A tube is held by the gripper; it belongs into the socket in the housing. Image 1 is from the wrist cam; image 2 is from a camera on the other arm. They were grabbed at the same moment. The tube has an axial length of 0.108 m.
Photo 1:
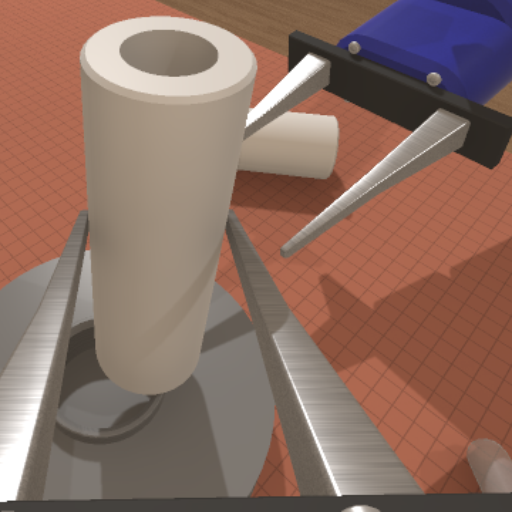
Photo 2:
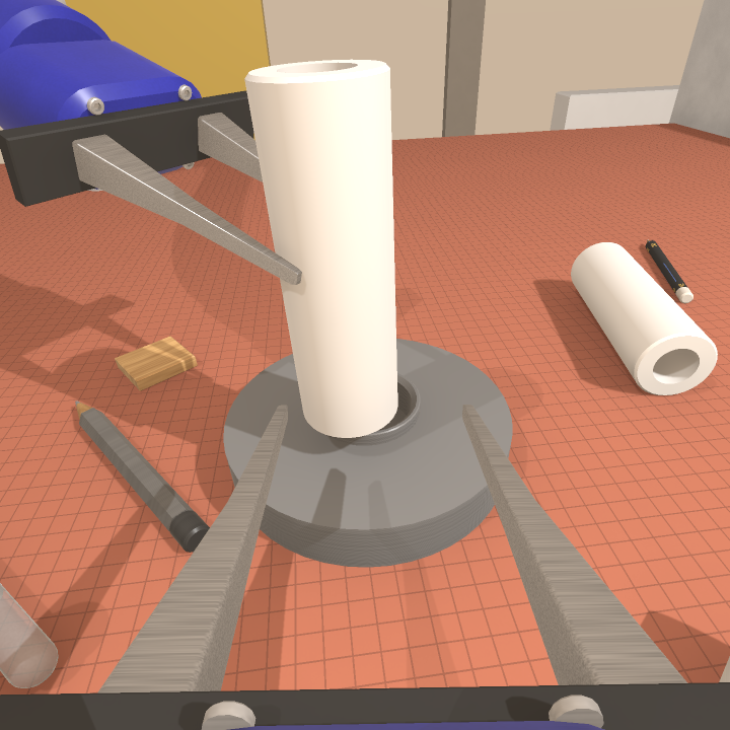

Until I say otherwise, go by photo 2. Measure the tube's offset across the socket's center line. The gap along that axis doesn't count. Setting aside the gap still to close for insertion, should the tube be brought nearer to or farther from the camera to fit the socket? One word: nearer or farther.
farther
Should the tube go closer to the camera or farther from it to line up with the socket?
Farther
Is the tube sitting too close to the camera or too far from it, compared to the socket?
Too close
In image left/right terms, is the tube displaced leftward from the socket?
Yes
